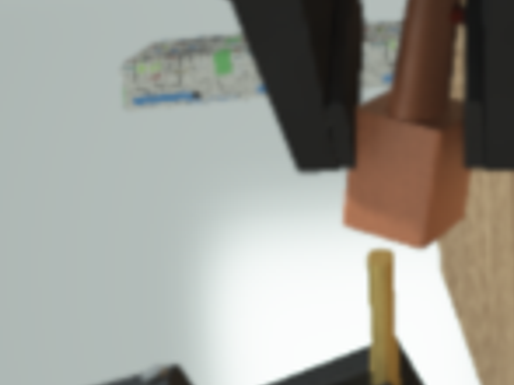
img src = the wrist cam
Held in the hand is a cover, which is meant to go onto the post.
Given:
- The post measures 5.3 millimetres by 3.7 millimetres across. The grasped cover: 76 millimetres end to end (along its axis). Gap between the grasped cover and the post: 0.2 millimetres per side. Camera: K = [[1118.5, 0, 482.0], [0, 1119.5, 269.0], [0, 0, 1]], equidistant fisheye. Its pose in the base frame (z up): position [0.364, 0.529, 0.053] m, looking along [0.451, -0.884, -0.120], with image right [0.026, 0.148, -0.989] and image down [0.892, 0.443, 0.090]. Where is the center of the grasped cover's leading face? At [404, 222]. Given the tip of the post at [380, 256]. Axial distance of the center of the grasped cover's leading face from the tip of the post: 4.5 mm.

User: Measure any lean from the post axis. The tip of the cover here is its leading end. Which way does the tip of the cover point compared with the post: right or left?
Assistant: Left
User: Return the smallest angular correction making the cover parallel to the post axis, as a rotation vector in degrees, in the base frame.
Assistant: [0, 8, 0]
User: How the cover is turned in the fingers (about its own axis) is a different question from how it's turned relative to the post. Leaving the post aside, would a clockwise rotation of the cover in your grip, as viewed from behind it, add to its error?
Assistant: Yes
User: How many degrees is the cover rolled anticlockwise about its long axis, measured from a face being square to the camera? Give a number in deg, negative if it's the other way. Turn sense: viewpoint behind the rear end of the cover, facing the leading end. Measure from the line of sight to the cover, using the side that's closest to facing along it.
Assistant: -22
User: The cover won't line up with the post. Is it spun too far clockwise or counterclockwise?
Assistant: It's spun 22° too far clockwise.
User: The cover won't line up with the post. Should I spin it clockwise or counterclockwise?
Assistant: Spin it 22° counterclockwise.
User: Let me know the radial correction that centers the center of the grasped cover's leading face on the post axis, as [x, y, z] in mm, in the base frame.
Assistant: [-0.1, 0.3, 3.3]
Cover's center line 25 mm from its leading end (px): [429, 35]
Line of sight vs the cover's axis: 66°
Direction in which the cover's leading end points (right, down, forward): [-0.15, 0.89, 0.43]
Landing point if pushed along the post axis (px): [405, 253]
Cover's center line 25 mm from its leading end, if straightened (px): [399, 34]
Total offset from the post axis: 3.3 mm
